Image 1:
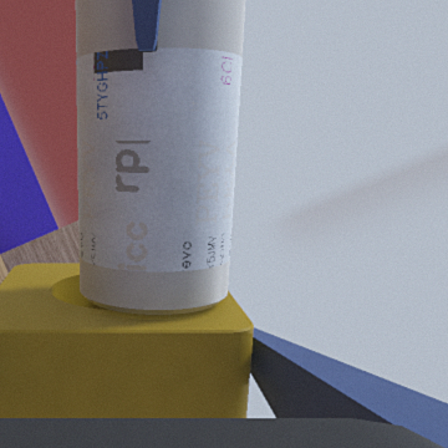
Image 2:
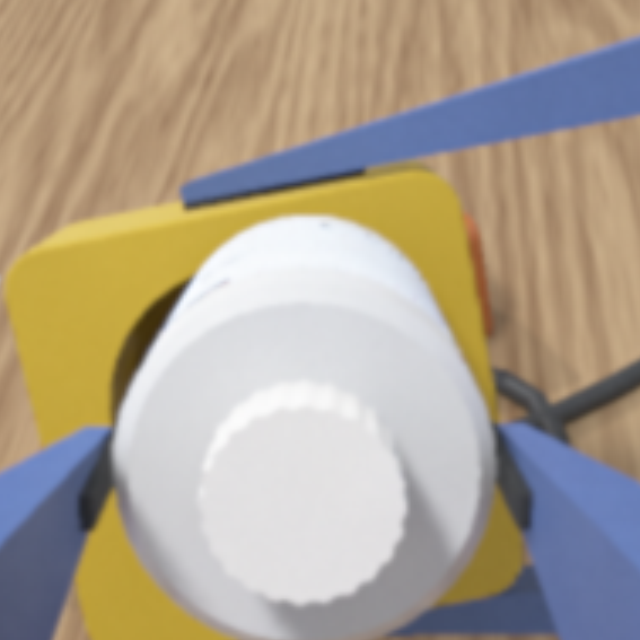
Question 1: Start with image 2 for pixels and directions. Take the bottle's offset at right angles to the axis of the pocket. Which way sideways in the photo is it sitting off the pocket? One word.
right

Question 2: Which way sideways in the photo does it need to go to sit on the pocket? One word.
left

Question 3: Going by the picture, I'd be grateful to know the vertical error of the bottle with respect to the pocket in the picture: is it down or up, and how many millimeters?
Up, 10.3 mm
